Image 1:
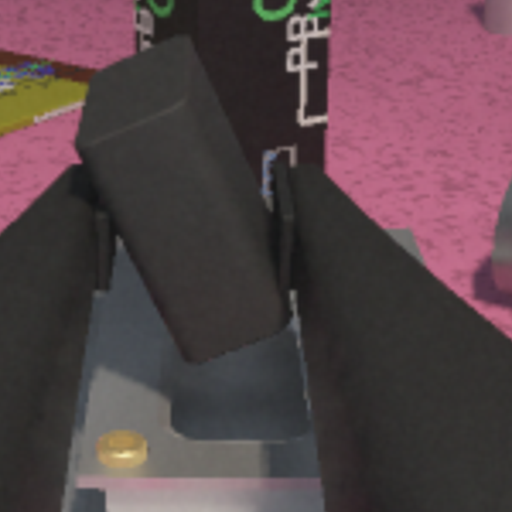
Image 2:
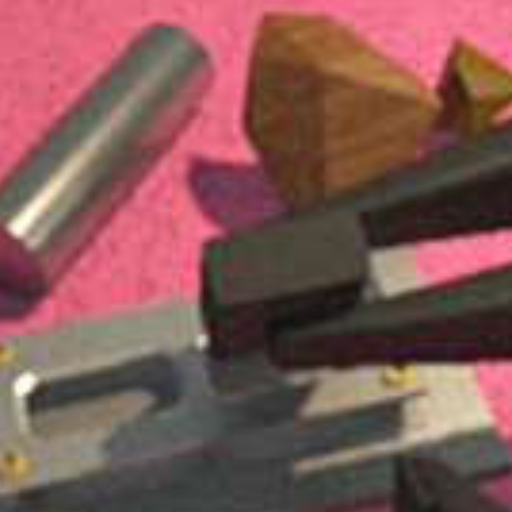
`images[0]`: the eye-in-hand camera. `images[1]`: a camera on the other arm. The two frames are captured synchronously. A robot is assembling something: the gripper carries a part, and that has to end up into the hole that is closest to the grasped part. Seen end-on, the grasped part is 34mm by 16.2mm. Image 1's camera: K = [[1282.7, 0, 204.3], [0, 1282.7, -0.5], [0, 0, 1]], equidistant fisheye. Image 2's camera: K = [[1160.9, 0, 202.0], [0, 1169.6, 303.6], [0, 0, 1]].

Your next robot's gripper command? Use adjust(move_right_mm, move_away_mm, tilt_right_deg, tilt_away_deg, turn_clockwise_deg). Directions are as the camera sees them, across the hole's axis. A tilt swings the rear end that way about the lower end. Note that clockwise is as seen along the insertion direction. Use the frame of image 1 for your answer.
adjust(0.6, -1.1, 24, 3, 0)
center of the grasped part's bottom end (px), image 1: (235, 292)
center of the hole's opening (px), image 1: (238, 369)
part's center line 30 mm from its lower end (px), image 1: (148, 114)
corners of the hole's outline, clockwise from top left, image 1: (174, 314), (294, 314), (314, 434), (170, 434)
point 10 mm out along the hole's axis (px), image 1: (239, 309)
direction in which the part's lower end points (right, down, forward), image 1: [0.41, 0.89, 0.22]
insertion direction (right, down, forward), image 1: [-0.01, 0.98, 0.21]
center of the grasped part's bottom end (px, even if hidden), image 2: (274, 318)
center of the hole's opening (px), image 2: (281, 351)
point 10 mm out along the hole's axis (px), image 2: (279, 322)
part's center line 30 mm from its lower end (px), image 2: (284, 265)
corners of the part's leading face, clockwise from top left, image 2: (198, 302), (335, 274), (352, 334), (212, 363)
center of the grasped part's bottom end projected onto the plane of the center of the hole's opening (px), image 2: (278, 353)
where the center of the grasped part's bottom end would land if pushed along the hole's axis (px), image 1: (234, 366)
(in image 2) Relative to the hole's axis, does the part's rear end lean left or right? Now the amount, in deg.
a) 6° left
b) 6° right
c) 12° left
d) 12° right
b
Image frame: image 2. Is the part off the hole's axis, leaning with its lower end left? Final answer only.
yes
